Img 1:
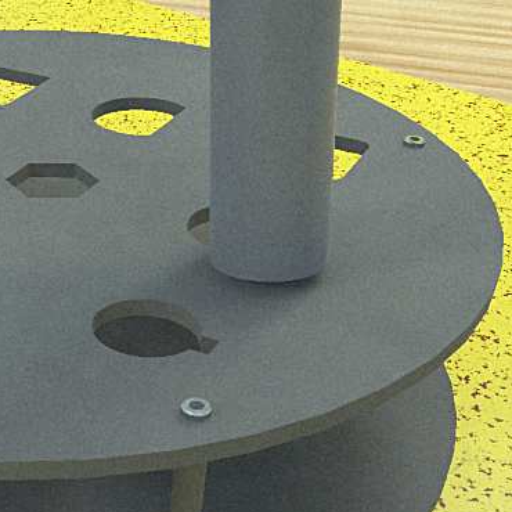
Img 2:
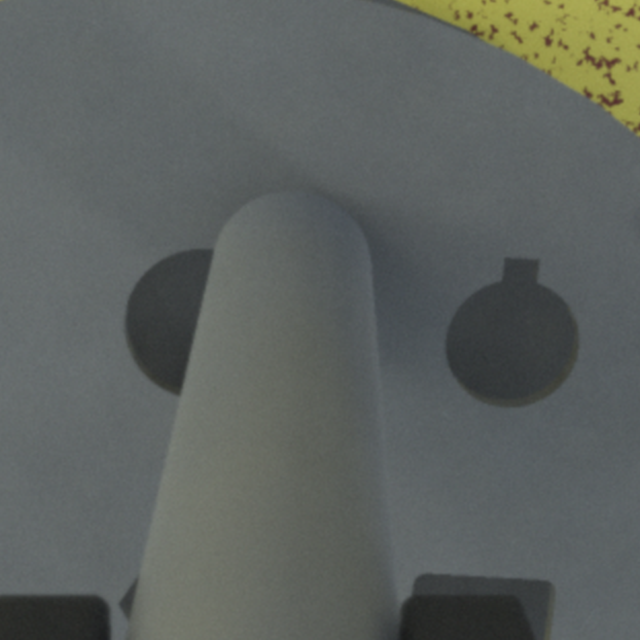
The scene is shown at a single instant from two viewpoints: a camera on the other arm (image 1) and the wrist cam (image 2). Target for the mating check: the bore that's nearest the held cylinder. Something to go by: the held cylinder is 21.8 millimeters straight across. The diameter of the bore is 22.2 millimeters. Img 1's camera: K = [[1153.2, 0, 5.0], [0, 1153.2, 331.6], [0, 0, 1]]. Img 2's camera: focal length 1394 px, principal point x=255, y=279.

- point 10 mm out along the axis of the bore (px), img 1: x=248, y=182
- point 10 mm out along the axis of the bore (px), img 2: x=200, y=346
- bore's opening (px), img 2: x=203, y=325
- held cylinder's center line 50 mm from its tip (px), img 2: x=279, y=432
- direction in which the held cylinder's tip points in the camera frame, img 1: [0.08, 0.89, 0.45]
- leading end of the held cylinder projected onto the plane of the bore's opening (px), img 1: x=267, y=264
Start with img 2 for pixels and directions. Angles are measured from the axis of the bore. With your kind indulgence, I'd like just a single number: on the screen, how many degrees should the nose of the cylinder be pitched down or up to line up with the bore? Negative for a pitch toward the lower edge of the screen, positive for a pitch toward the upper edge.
-7°
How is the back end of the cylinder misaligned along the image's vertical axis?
Tilted down
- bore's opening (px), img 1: x=243, y=228
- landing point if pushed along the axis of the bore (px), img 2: x=291, y=263
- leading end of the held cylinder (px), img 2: x=291, y=266
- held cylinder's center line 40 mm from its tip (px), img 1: x=273, y=43
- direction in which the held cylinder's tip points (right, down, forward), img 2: [0.05, -0.36, 0.93]
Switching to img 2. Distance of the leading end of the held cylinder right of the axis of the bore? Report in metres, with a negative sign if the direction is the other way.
0.012
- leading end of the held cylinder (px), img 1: x=268, y=257
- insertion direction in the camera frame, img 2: [0.00, -0.25, 0.97]
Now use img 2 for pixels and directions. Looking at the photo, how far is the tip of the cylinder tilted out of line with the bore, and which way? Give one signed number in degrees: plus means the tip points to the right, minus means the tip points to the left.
3°
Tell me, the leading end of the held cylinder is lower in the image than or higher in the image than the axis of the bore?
higher
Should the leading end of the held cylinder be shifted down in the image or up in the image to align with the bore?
down
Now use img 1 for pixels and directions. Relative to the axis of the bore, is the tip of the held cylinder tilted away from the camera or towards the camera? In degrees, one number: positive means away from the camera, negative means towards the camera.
-4
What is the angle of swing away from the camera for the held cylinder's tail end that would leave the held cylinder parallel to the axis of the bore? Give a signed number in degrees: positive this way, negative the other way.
-4
